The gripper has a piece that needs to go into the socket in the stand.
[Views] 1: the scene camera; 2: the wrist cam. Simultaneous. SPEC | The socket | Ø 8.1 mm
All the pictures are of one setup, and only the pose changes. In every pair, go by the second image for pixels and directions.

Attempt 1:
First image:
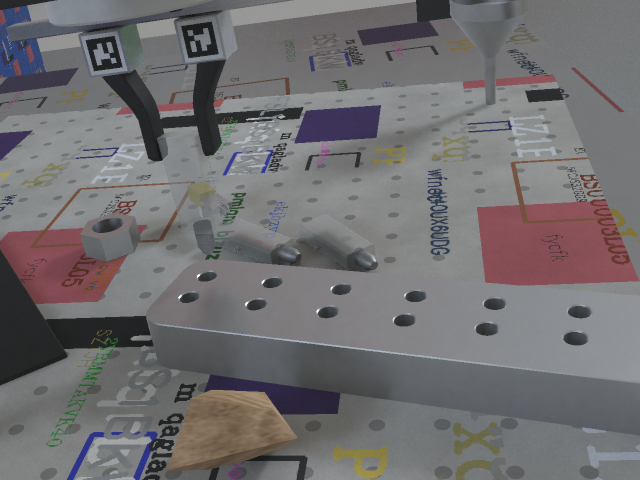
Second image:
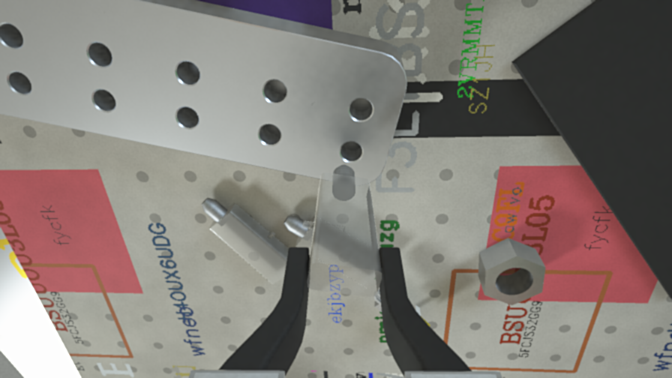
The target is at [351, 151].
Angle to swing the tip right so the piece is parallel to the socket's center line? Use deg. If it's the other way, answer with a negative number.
4
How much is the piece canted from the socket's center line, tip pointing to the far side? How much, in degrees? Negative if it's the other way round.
-4
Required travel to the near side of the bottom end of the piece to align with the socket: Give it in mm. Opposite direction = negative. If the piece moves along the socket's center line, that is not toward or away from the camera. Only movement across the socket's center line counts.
2.3

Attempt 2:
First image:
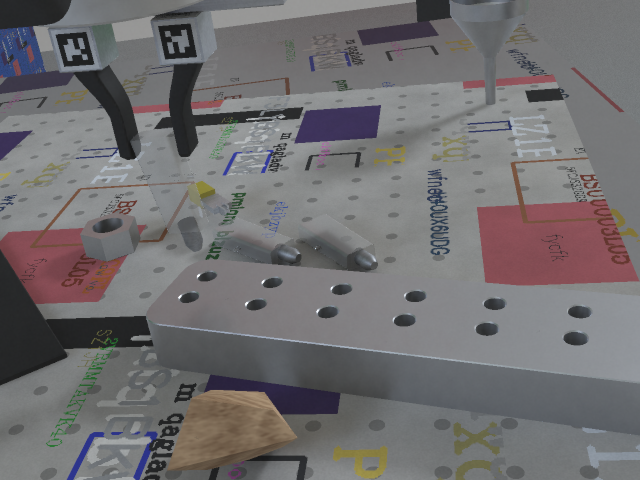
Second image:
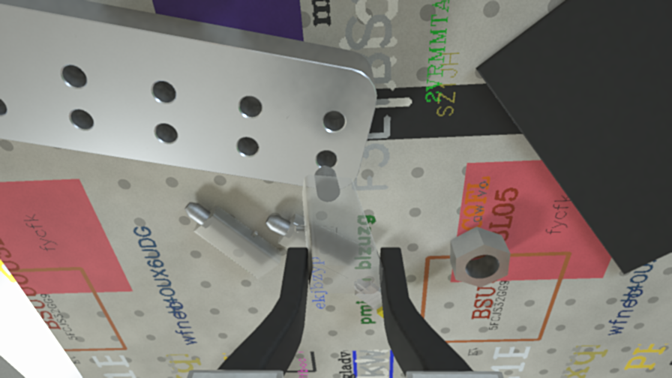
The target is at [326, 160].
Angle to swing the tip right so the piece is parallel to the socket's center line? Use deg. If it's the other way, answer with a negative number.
8
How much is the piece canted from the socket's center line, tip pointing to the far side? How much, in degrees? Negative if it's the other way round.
1
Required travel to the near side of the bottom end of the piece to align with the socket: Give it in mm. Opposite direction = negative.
-5.0

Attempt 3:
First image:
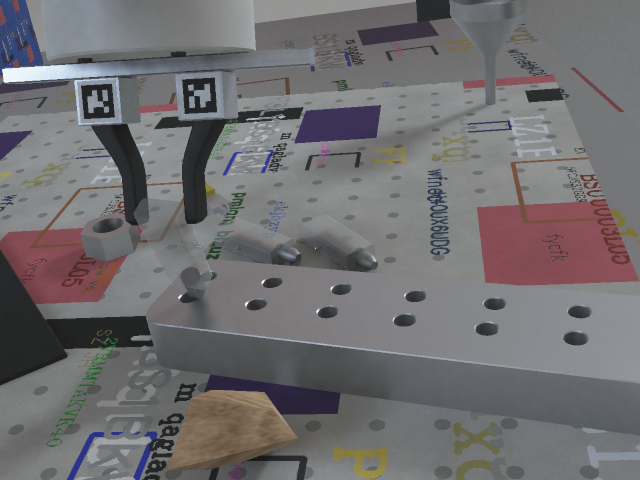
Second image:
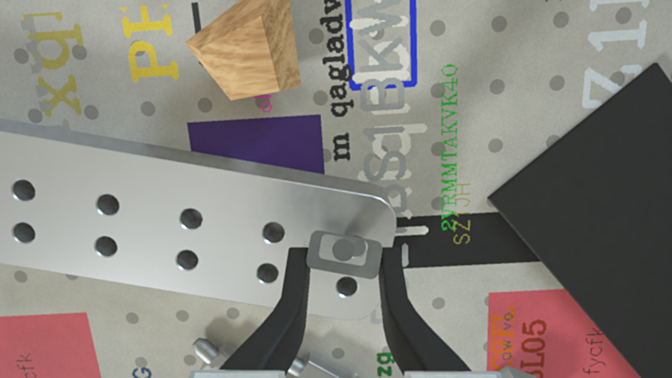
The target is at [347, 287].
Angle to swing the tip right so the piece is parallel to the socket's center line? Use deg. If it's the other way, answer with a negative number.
0
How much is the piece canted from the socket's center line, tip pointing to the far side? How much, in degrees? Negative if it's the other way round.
21
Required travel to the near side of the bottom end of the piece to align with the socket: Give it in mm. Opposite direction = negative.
-15.9

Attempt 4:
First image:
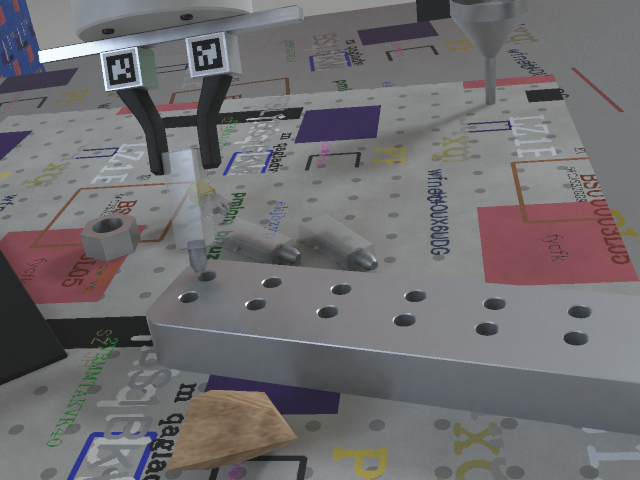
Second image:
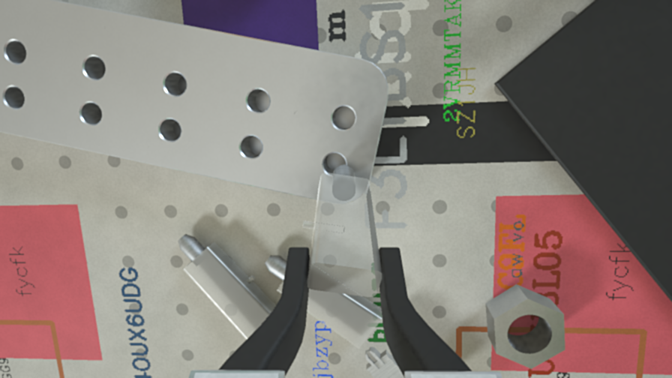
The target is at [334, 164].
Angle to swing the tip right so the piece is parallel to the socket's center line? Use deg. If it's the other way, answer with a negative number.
5
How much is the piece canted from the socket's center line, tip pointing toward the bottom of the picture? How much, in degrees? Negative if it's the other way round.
-23
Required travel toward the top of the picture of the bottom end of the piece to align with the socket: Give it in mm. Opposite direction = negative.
1.7

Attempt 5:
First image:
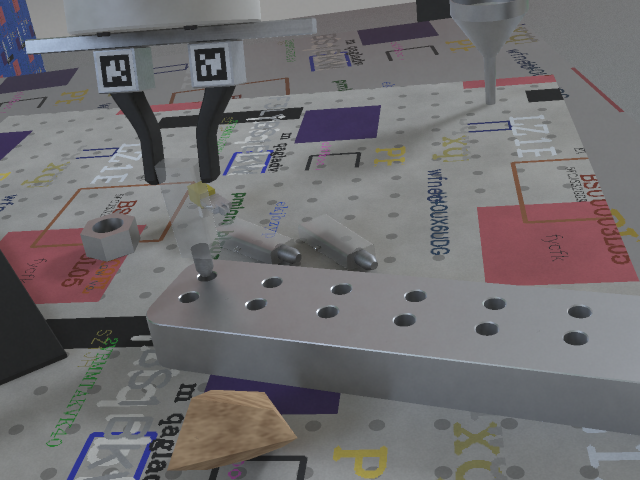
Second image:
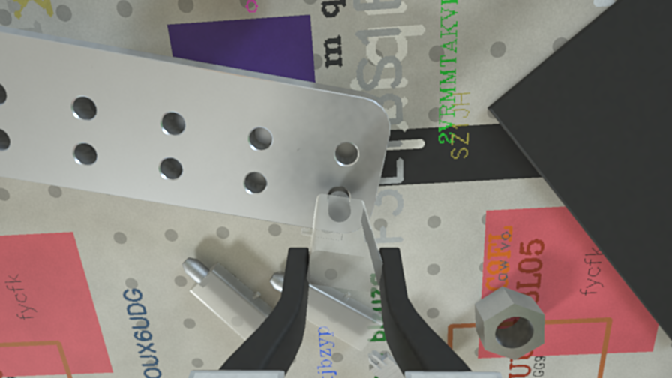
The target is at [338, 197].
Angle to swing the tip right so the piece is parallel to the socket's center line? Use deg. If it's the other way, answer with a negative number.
2
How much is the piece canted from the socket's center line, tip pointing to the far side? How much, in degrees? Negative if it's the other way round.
0
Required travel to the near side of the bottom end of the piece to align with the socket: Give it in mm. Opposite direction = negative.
-0.2

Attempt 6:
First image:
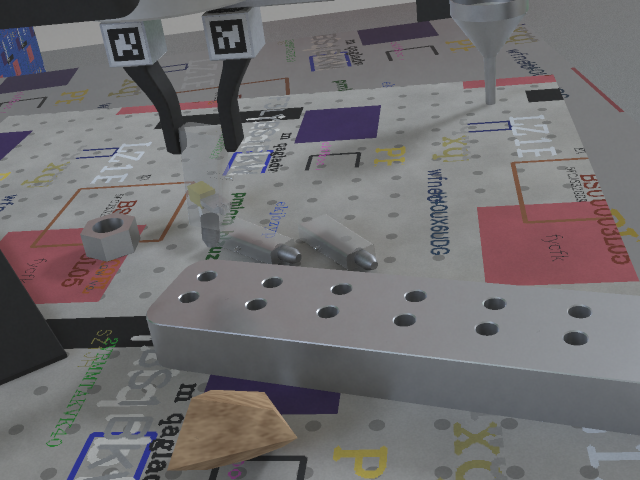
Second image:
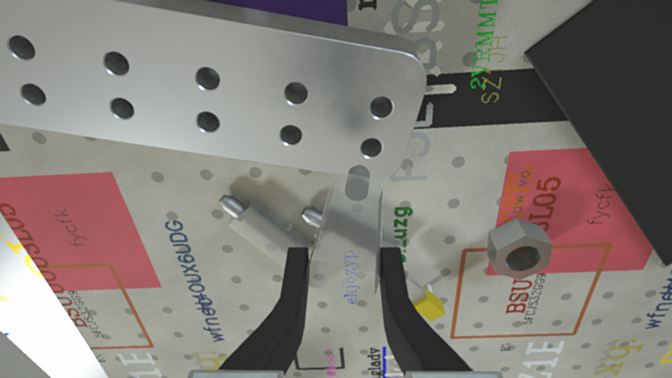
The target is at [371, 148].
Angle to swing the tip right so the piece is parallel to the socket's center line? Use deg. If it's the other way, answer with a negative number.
-7
